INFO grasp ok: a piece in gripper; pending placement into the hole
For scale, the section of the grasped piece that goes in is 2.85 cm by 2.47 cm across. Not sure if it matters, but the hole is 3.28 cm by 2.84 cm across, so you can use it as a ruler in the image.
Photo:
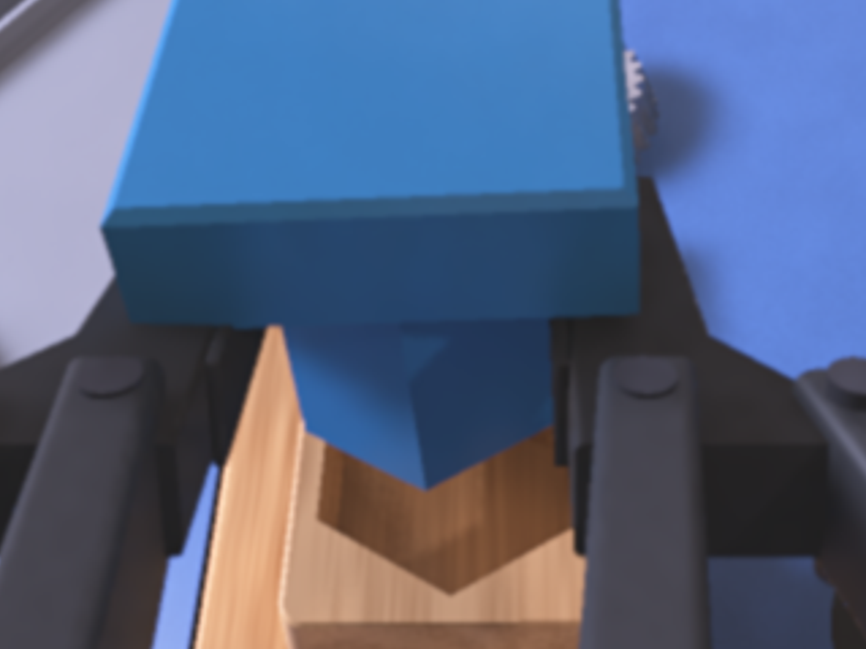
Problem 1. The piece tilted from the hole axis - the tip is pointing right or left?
right

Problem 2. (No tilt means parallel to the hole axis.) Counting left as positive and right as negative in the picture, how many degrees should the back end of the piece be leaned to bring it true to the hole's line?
-3°

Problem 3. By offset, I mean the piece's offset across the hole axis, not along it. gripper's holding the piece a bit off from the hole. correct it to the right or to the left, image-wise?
to the right

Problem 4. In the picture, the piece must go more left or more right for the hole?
More right

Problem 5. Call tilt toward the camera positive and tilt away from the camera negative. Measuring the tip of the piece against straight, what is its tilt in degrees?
+5°

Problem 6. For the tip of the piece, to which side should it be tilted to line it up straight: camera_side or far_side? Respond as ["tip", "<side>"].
["tip", "far_side"]
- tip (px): (433, 368)
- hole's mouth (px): (455, 448)
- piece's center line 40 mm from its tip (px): (390, 69)
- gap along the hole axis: 14 mm
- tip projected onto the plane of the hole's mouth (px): (438, 443)
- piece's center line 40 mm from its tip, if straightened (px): (415, 93)
